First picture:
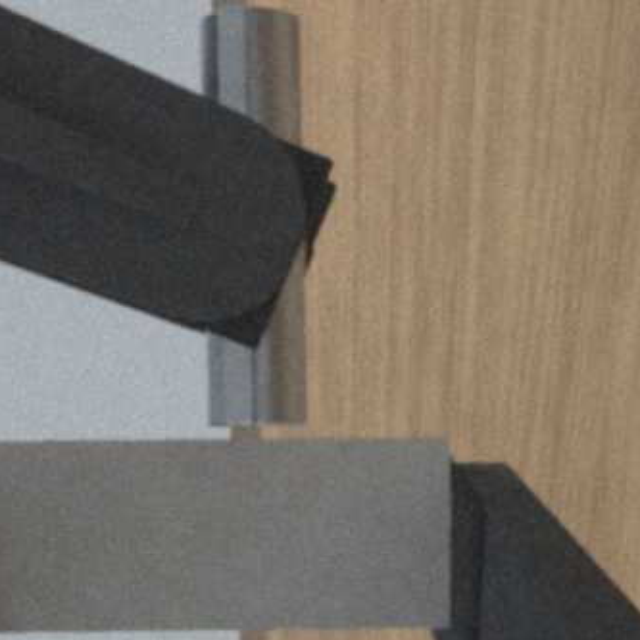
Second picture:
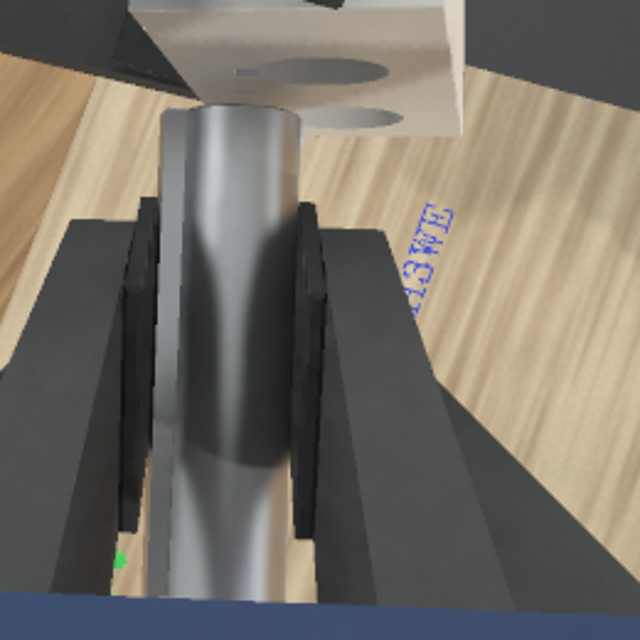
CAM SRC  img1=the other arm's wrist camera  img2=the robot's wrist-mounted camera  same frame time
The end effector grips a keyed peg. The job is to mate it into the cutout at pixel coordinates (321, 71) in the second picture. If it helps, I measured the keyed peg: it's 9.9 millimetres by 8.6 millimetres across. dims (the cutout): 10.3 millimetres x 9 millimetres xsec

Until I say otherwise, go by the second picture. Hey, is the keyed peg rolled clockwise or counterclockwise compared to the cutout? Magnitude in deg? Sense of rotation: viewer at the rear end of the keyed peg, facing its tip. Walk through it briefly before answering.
Across its tip, its midline runs from (172, 110) to (309, 120)
Matched to the cutout, that would run from (172, 115) to (310, 116)
So it's rolled about 20° clockwise
=> 20 degrees clockwise
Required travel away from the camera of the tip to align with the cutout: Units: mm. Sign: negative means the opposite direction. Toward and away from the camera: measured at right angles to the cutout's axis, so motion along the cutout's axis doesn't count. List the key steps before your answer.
The second picture: tip at (241, 115), cutout at (321, 71)
The first picture: tip at (257, 425), cutout at (152, 442)
Let g be the gap along the axis, d the offset away from the second picture's camera, and s the offset to the right in the second picture
s ≈ -5.4 mm
In the second picture it looks 3.1 mm out along the axis: 0.98 g + 0.2 d = 3.1
In the first picture it looks 9.0 mm across the axis (right is positive): 0.99 d + 0.12 s = 9.0
Solving: g = 1.2 mm, d = 9.7 mm
=> -9.7
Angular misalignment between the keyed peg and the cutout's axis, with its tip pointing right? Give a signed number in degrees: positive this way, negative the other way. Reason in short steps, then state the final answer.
Tip at (241, 115)
30 mm back along its center line: (225, 540)
If it were straight, that would be at (232, 540)
The difference has a component of 6.0 px left
At about 14.36 px/mm, that's 6.0 / 14.36 = 0.4 mm
Its rear end leans asin(0.4 / 30) = 1° that way, so its tip points right
=> +1
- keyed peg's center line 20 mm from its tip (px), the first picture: (252, 189)
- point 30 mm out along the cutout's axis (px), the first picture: (149, 104)
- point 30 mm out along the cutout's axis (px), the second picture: (313, 528)
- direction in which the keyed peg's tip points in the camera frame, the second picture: [0.04, -0.99, 0.09]
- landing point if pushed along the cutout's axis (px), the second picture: (241, 98)
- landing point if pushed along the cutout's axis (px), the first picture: (257, 439)
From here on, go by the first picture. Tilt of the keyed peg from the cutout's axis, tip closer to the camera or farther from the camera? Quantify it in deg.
1 degree farther
